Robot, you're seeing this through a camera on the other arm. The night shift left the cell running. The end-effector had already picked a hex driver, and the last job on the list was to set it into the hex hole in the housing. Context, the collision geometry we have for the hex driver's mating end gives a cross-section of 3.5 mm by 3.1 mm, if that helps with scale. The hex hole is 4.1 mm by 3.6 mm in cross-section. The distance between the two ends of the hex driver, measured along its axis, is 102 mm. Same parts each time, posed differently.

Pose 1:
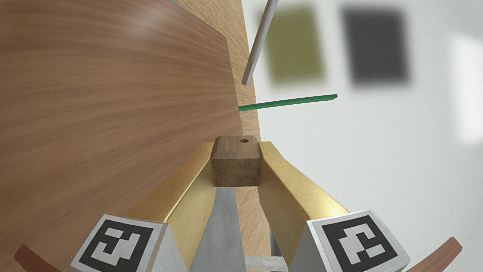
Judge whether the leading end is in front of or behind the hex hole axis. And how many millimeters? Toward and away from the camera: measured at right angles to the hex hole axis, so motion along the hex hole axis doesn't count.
behind, 2.9 mm

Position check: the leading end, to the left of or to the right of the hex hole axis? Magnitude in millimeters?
right, 0.1 mm

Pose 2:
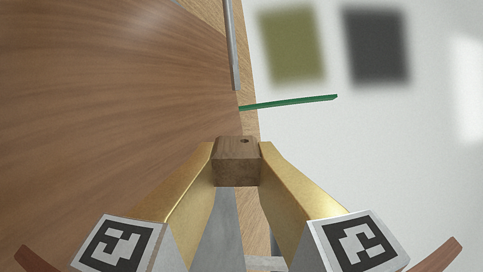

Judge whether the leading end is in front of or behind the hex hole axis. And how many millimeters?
behind, 0.1 mm

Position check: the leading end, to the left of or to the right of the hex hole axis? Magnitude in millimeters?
left, 3.2 mm

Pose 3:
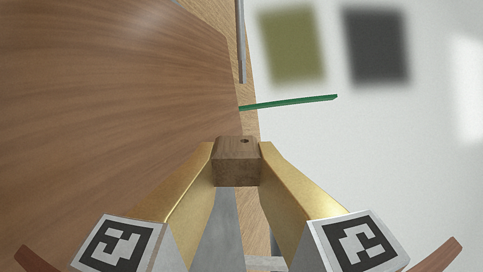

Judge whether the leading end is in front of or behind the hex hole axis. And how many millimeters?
behind, 7.8 mm

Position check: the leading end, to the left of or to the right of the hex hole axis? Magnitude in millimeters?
left, 0.9 mm

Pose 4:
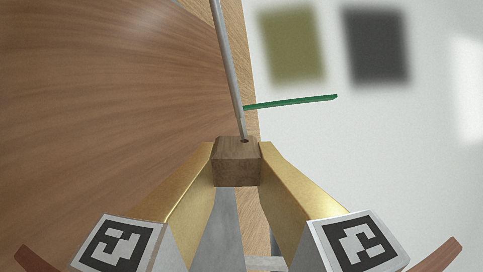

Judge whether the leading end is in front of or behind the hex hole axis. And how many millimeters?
in front, 0.1 mm

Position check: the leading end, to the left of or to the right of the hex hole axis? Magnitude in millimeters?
0.0 mm

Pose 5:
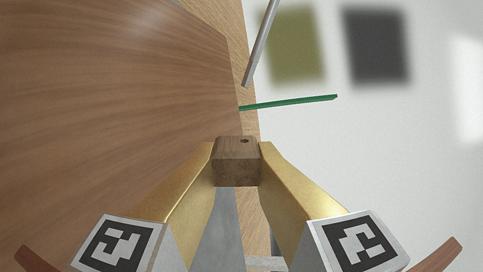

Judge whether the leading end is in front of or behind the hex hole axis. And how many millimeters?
in front, 3.3 mm

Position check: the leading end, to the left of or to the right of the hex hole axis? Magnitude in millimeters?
0.0 mm

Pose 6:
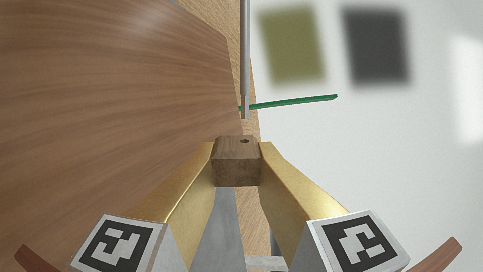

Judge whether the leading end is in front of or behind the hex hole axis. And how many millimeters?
0.0 mm

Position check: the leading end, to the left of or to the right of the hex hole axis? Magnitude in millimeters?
0.0 mm

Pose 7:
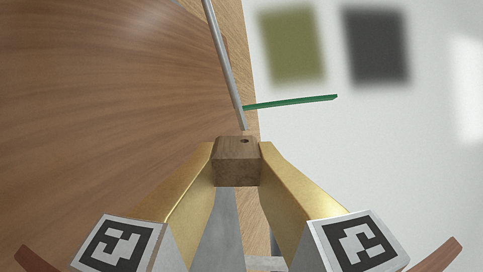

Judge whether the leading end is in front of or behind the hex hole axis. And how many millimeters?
behind, 1.2 mm

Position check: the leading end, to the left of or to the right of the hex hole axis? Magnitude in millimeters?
0.0 mm

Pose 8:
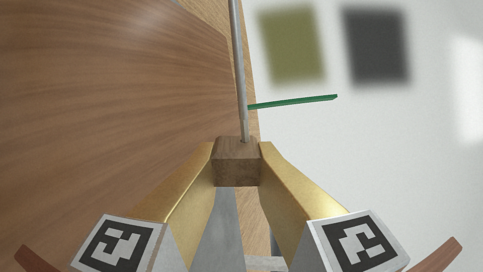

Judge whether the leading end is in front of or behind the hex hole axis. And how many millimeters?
in front, 2.3 mm

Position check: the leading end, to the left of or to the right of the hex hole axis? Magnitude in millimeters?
right, 0.5 mm
